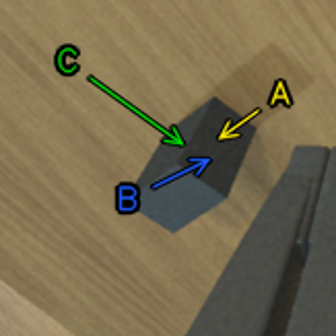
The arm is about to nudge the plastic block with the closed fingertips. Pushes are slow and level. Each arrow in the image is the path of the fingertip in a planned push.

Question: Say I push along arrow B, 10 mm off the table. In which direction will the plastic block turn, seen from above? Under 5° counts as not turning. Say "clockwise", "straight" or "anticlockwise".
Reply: anticlockwise
